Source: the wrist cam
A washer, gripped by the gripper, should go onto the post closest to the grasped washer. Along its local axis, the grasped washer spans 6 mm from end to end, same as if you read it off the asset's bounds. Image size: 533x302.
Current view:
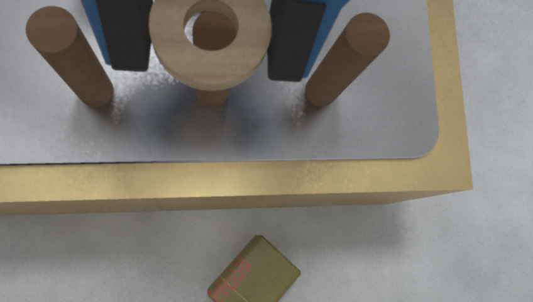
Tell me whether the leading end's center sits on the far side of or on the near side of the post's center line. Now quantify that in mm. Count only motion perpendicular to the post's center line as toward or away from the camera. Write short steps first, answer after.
Leading end at x=210, y=35, post at x=216, y=31
Gap along the axis ≈ 5.5 mm
Pushed straight on, it lands at x=210, y=44
Its miss has a component of 13.1 px to the near side
Scale that way ≈ 4.01 px/mm
Offset = 13.1 / 4.01 = 3.3 mm
So: Near side, 3.3 mm

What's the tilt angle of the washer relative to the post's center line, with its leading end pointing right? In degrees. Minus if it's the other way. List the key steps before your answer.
Leading end at x=210, y=35
10 mm back along its center line: x=211, y=15
If it were straight, that would be at x=211, y=15
The difference has a component of 0.0 px left
At about 4.92 px/mm, that's 0.0 / 4.92 = 0.0 mm
Its back end leans asin(0.0 / 10) = 0° that way
So: 0

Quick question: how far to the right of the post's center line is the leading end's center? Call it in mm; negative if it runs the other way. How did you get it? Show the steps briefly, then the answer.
Leading end at x=210, y=35, post at x=216, y=31
Gap along the axis ≈ 5.5 mm
Pushed straight on, it lands at x=210, y=44
Its miss has a component of 5.2 px left
Scale that way ≈ 4.27 px/mm
Offset = 5.2 / 4.27 = 1.2 mm
So: -1.2
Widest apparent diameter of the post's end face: 48 px
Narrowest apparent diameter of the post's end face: 44 px
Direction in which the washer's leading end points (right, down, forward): [-0.12, 0.17, 0.98]
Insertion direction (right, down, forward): [-0.12, 0.17, 0.98]
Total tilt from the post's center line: 0 degrees
